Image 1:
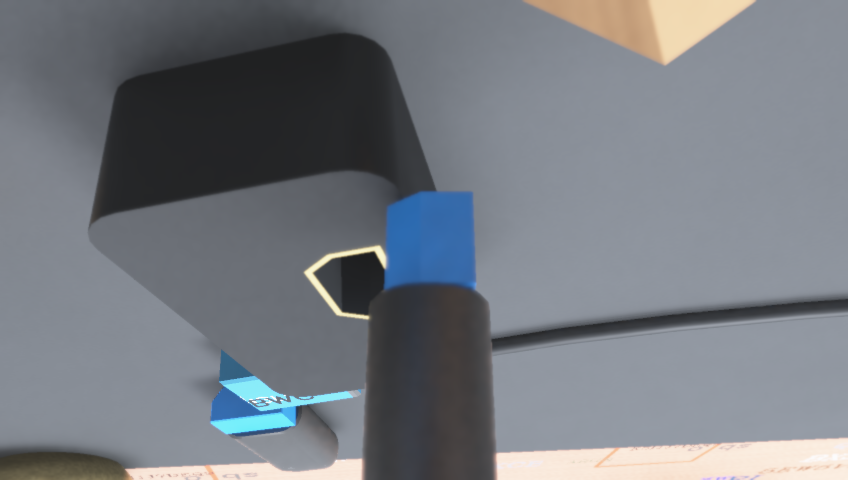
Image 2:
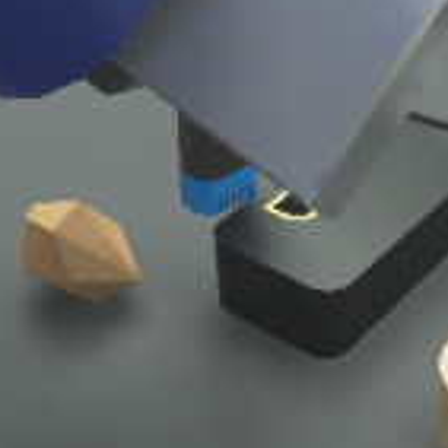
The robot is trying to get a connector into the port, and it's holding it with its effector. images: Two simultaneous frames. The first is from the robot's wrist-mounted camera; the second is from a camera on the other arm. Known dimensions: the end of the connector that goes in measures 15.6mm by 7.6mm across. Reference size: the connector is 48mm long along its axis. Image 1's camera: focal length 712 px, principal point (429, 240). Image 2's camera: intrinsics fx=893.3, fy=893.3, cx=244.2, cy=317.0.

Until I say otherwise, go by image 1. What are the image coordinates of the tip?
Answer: (429, 234)
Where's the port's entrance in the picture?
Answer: (360, 288)
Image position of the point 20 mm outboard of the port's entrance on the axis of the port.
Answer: (366, 461)
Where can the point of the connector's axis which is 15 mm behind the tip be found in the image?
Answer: (429, 384)
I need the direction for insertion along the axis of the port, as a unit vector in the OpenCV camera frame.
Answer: [-0.08, -0.86, 0.51]
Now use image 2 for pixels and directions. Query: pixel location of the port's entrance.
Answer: (309, 195)
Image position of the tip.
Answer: (224, 197)
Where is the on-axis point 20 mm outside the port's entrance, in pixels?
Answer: (309, 108)
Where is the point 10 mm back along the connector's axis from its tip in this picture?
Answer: (224, 155)
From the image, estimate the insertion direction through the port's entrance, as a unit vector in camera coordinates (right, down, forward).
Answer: [0.05, 0.74, 0.67]
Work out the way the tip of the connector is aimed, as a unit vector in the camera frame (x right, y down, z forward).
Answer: [-0.02, 0.70, 0.71]
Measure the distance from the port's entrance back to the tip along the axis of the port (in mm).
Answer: 2.8
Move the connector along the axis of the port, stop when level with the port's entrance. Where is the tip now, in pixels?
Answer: (224, 209)
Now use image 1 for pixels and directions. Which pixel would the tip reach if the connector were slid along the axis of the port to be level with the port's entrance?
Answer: (427, 210)
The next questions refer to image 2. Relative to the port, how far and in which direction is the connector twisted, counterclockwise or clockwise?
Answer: It's twisted 11° clockwise.
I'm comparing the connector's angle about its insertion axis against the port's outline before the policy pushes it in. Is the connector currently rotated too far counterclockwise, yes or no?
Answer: No.
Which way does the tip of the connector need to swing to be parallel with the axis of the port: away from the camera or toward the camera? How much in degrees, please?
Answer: 3° toward
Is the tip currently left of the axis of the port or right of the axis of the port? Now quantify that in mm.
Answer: 17.2 mm left
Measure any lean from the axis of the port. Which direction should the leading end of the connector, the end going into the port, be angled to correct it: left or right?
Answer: right
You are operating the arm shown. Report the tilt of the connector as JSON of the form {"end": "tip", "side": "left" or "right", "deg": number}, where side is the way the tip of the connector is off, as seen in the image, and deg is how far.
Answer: {"end": "tip", "side": "left", "deg": 4}
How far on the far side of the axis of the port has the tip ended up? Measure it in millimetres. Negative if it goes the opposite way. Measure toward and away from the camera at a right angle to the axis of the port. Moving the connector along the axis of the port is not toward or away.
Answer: -3.5
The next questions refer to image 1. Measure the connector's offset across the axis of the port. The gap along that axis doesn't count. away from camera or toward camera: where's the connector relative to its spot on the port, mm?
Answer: toward camera, 15.8 mm
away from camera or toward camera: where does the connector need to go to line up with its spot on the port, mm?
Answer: away from camera, 15.8 mm
